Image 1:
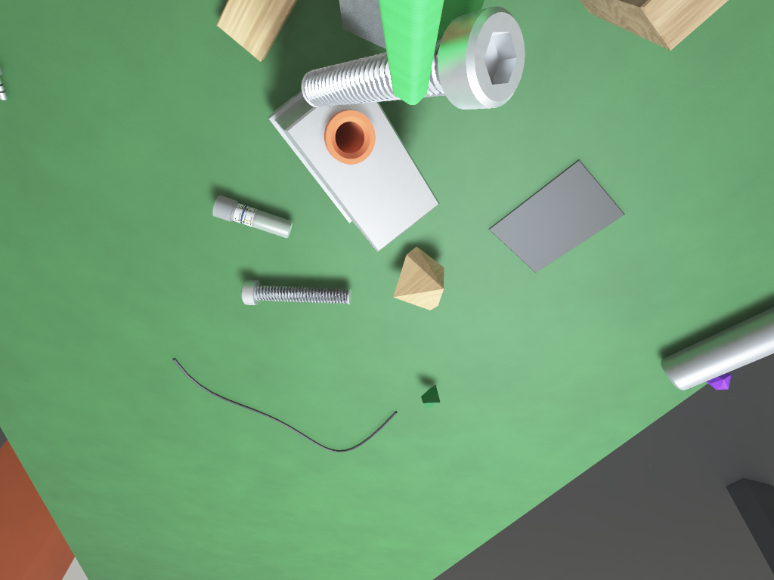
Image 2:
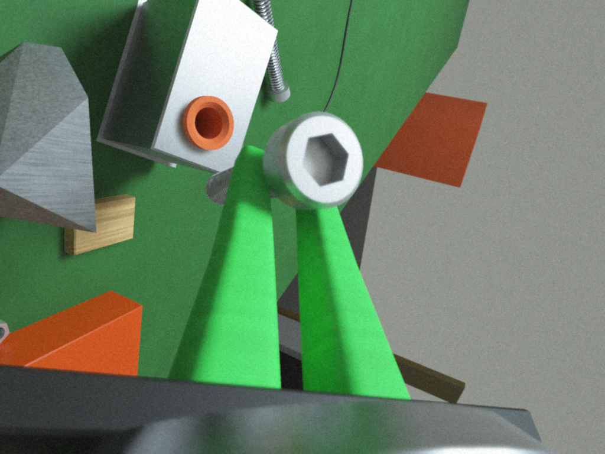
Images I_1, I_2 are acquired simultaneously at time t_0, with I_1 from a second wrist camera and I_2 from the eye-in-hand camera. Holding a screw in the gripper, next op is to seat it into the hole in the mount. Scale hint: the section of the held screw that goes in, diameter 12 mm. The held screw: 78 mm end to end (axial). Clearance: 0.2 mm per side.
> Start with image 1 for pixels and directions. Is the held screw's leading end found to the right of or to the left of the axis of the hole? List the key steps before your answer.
Tip at (315, 89), hole at (351, 138)
Gap along the axis ≈ 16.5 mm
Pushed straight in, it lands at (309, 88)
Its miss has a component of 39.3 px to the left
Scale that way ≈ 2.5 px/mm
Offset = 39.3 / 2.5 = 15.7 mm
Final answer: left
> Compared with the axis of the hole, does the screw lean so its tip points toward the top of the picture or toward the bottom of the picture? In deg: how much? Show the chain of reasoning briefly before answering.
Tip at (315, 89)
50 mm back along its center line: (410, 73)
If it were straight, that would be at (347, 90)
The difference has a component of 17.1 px toward the top of the picture
At about 4.49 px/mm, that's 17.1 / 4.49 = 3.8 mm
Its rear end leans asin(3.8 / 50) = 4° that way, so its tip points toward the bottom of the picture
Final answer: down, 4°
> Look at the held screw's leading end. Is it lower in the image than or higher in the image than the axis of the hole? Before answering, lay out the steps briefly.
Tip at (315, 89), hole at (351, 138)
Gap along the axis ≈ 16.5 mm
Pushed straight in, it lands at (309, 88)
Its miss has a component of 50.0 px toward the top of the picture
Scale that way ≈ 2.76 px/mm
Offset = 50.0 / 2.76 = 18.1 mm
Final answer: higher
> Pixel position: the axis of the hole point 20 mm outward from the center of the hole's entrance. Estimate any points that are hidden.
(363, 143)
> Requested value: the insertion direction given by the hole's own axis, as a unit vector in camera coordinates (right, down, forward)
[-0.29, -0.43, 0.85]
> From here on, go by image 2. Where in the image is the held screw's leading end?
(221, 189)
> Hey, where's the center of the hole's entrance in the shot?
(211, 123)
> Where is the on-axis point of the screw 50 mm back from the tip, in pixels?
(270, 175)
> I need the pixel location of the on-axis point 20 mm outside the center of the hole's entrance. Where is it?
(239, 125)
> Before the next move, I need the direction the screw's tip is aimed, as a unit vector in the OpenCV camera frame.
[-0.44, -0.02, 0.90]
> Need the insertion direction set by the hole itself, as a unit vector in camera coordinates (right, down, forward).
[-0.67, -0.23, 0.70]
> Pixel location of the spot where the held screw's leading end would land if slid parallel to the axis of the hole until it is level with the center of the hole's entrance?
(199, 182)
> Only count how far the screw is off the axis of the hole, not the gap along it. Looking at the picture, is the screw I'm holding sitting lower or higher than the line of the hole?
lower
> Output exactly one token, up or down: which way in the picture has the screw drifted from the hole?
down
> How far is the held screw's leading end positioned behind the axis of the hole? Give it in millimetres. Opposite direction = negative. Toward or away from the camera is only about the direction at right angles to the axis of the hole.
-1.4
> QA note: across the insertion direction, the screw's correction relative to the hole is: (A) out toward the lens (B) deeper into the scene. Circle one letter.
B
